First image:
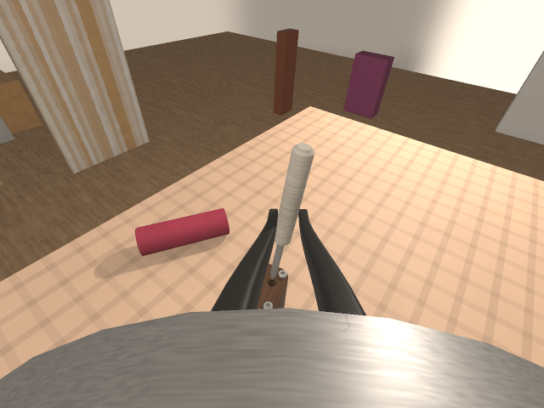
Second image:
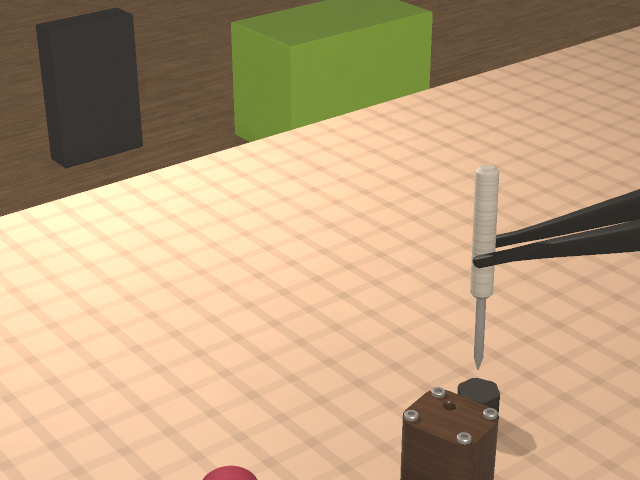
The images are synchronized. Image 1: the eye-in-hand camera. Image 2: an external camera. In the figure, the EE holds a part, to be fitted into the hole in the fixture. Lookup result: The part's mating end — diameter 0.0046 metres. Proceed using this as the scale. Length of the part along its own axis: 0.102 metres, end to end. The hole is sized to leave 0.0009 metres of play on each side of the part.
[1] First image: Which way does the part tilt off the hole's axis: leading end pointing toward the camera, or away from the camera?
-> toward

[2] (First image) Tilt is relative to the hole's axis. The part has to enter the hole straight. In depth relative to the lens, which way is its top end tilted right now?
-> Away from the lens

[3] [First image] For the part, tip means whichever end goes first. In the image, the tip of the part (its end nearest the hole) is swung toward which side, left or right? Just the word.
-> left

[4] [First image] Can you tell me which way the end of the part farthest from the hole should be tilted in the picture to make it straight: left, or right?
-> Left

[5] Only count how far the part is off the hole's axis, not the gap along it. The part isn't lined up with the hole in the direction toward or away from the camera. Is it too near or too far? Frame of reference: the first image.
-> Too near

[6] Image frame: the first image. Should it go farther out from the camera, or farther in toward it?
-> Farther out from the camera, 12 mm.
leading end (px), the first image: [272, 279]
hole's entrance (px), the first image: [271, 282]
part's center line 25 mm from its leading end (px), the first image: [278, 255]
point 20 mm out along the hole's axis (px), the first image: [273, 267]
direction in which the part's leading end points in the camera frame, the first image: [-0.14, 0.76, 0.63]
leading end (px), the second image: [477, 369]
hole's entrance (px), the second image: [449, 405]
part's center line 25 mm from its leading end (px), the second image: [480, 322]
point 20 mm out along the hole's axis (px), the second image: [451, 371]
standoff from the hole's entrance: 2.4 cm
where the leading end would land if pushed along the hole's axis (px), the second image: [475, 410]
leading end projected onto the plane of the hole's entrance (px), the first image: [271, 297]

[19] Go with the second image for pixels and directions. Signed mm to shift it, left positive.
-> 12 mm

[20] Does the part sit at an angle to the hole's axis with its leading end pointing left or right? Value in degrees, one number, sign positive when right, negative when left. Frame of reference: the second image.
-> +1.2
